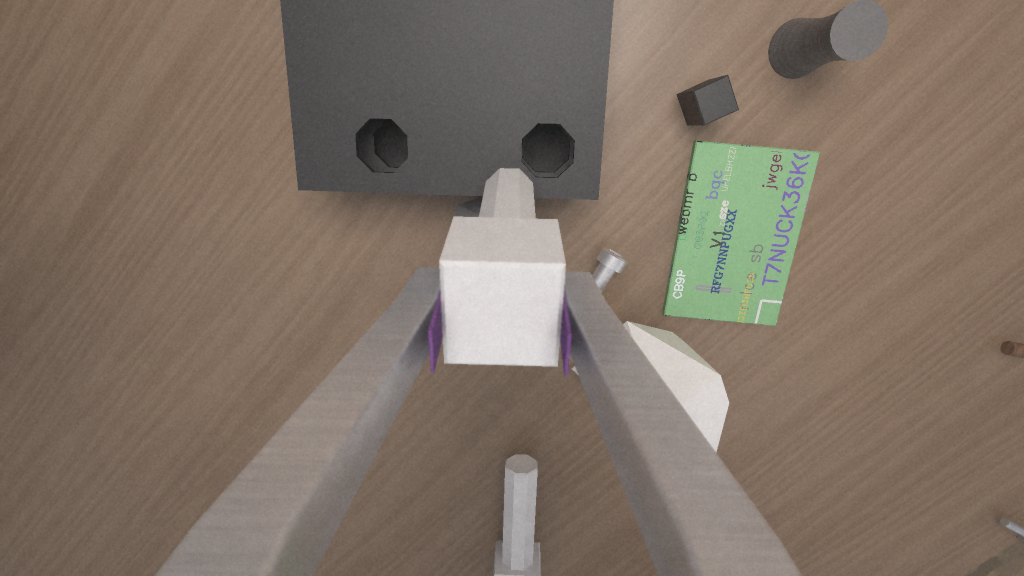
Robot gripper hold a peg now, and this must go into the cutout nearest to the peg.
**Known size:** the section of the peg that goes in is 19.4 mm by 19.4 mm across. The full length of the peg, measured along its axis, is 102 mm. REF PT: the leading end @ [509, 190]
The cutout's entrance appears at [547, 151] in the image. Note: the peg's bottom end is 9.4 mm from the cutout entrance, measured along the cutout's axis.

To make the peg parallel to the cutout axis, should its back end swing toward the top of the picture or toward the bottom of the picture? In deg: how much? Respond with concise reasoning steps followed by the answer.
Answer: Leading end at [509, 190]
50 mm back along its center line: [506, 236]
If it were straight, that would be at [503, 209]
The difference has a component of 27.6 px toward the bottom of the picture
At about 3.01 px/mm, that's 27.6 / 3.01 = 9.2 mm
Its back end leans asin(9.2 / 50) = 11° that way, so its leading end points toward the top of the picture
So: up, 11 deg
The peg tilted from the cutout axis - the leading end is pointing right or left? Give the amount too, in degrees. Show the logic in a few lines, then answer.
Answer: Leading end at [509, 190]
50 mm back along its center line: [506, 236]
If it were straight, that would be at [503, 209]
The difference has a component of 3.1 px right
At about 3.03 px/mm, that's 3.1 / 3.03 = 1.0 mm
Its back end leans asin(1.0 / 50) = 1° that way, so its leading end points left
So: left, 1 deg
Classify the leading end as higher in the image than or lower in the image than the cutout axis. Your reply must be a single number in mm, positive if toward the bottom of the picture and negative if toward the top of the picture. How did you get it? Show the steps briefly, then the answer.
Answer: Leading end at [509, 190], cutout at [547, 151]
Gap along the axis ≈ 9.4 mm
Pushed straight in, it lands at [510, 188]
Its miss has a component of 37.4 px toward the bottom of the picture
Scale that way ≈ 2.38 px/mm
Offset = 37.4 / 2.38 = 15.7 mm
So: 15.7
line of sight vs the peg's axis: 17 deg
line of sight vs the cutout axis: 3 deg
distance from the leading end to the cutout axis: 22.5 mm
